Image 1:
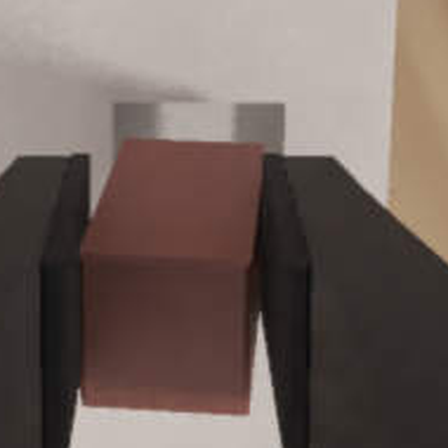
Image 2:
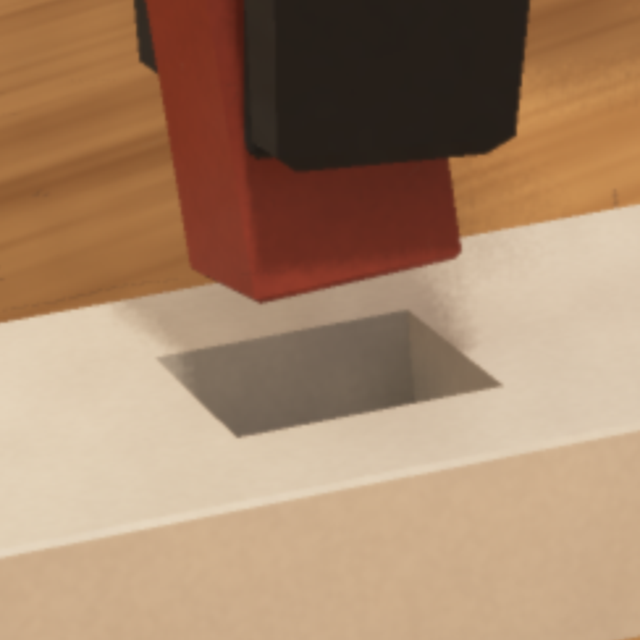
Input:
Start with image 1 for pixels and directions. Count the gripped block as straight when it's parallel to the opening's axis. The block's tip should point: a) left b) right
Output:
a

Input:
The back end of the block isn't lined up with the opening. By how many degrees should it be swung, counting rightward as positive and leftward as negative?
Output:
+7°

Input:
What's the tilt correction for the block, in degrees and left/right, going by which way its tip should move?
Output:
7° left

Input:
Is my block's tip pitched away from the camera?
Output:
No.

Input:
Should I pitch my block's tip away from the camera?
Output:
Yes.

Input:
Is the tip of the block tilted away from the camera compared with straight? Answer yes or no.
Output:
no

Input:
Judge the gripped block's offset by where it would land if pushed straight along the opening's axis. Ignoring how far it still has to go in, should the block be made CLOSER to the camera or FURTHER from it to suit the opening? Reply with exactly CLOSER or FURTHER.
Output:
FURTHER

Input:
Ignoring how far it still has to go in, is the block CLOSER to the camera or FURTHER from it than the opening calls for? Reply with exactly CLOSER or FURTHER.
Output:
CLOSER
